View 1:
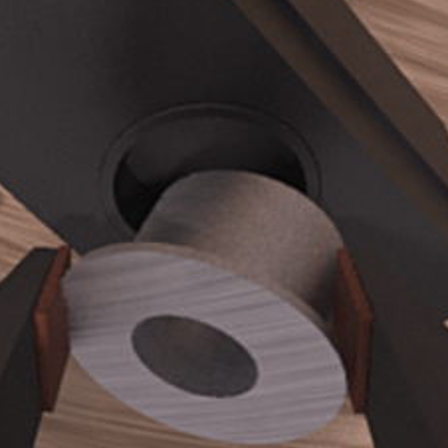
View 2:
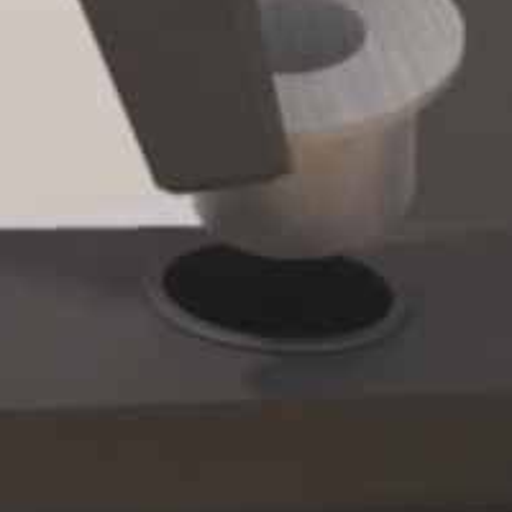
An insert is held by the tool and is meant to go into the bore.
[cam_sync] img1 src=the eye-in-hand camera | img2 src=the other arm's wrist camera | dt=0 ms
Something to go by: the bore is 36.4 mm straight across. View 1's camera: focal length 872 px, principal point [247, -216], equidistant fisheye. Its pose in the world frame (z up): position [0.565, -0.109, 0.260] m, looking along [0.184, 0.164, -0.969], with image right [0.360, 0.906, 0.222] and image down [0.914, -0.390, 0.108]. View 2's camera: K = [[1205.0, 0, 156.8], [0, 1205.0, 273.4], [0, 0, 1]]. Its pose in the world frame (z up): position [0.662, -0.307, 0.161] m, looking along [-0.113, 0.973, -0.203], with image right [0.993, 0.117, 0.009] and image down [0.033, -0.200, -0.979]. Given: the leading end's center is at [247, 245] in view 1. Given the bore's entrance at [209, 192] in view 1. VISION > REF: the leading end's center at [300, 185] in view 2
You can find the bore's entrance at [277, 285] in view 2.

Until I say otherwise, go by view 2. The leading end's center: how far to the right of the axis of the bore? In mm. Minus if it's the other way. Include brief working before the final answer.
Leading end at [300, 185], bore at [277, 285]
Gap along the axis ≈ 14.8 mm
Pushed straight in, it lands at [291, 271]
Its miss has a component of 13.5 px right
Scale that way ≈ 6.31 px/mm
Offset = 13.5 / 6.31 = 2.1 mm
Final answer: 2.1
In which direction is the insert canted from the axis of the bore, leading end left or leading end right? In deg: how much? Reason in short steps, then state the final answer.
Leading end at [300, 185]
20 mm back along its center line: [296, 77]
If it were straight, that would be at [312, 59]
The difference has a component of 14.8 px left
At about 6.82 px/mm, that's 14.8 / 6.82 = 2.2 mm
Its back end leans asin(2.2 / 20) = 6° that way, so its leading end points right
Final answer: 6° right
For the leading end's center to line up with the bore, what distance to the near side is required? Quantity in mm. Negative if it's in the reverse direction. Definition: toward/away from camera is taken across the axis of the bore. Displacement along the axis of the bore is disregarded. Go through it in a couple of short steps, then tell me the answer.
View 2: leading end at [300, 185], bore at [277, 285]
View 1: leading end at [247, 245], bore at [209, 192]
Let g be the gap along the axis, d the offset away from view 2's camera, and s the offset to the right in view 2
s ≈ 2.1 mm
In view 2 it looks 16.0 mm out along the axis: 0.91 g + 0.42 d = 16.0
In view 1 it looks 6.4 mm across the axis (right is positive): 0.93 d + 0.36 s = 6.4
Solving: g = 14.8 mm, d = 6.1 mm
Final answer: 6.1
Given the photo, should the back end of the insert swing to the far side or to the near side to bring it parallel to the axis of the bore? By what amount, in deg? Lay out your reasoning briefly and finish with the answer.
If it were straight, the insert would be seen about 70° from end-on
It's seen about 52° from end-on
Its back end leans 70 - 52 = 18° to the near side, so its leading end points to the far side
Final answer: 18° to the far side
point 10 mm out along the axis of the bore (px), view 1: [210, 228]
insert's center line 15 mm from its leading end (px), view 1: [219, 304]
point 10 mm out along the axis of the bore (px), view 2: [282, 227]
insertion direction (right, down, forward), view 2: [-0.04, 0.91, 0.41]
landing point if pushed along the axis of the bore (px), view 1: [244, 192]
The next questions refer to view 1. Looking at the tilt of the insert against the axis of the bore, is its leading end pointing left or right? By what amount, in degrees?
20° right
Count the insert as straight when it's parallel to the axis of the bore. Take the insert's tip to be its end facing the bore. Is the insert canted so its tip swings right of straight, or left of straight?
Right
